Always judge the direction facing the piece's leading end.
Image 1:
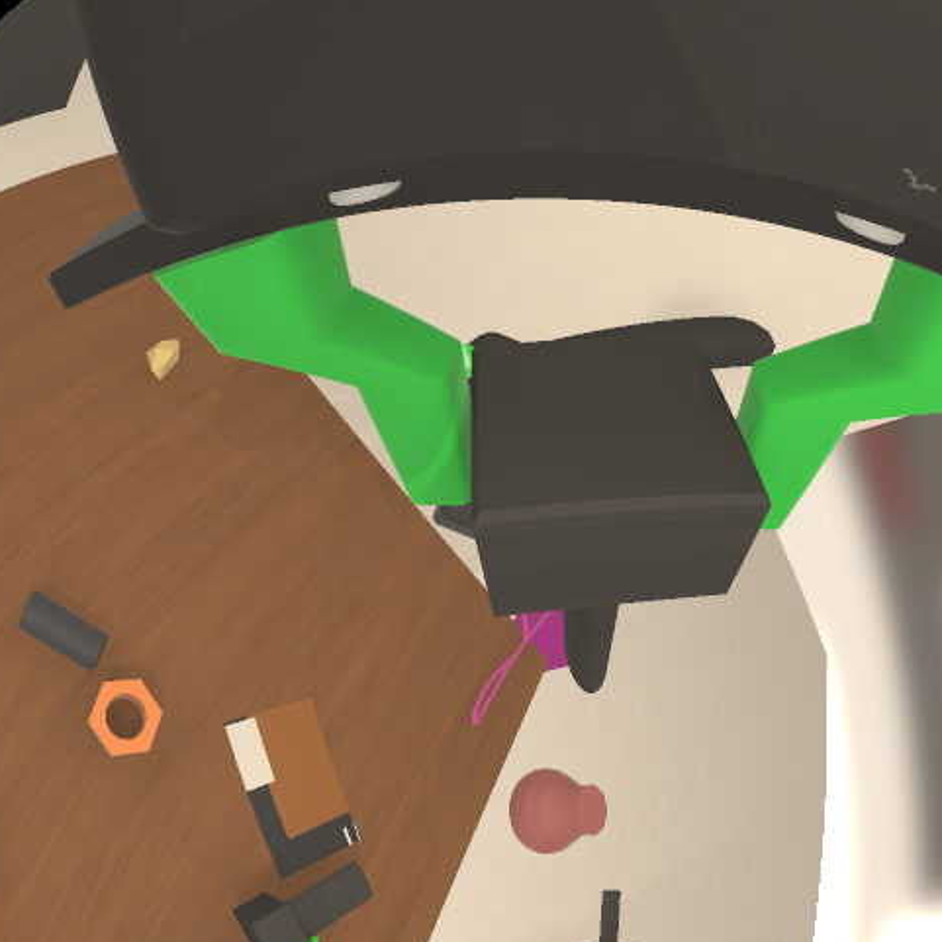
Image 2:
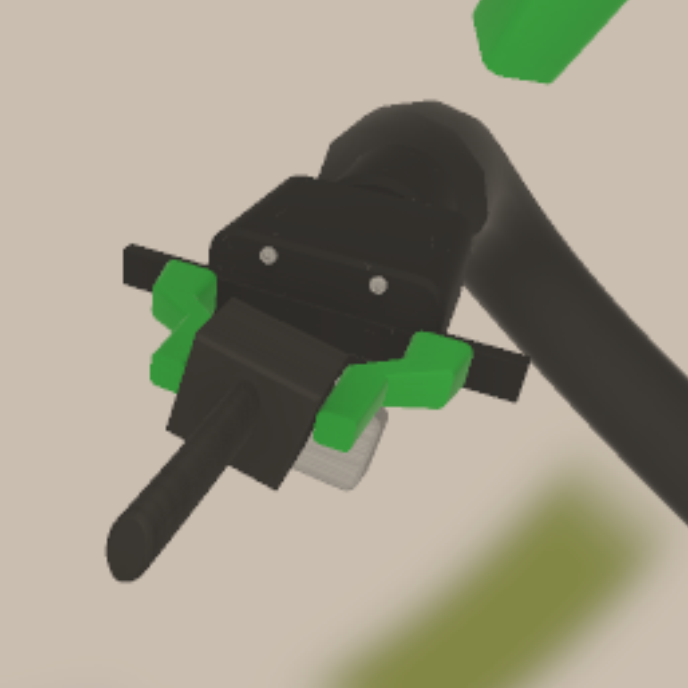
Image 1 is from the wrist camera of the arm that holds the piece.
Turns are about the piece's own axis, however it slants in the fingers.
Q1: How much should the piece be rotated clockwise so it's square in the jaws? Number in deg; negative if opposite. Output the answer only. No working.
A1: -12
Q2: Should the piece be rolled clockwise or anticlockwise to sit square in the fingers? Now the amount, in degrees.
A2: 12° anticlockwise
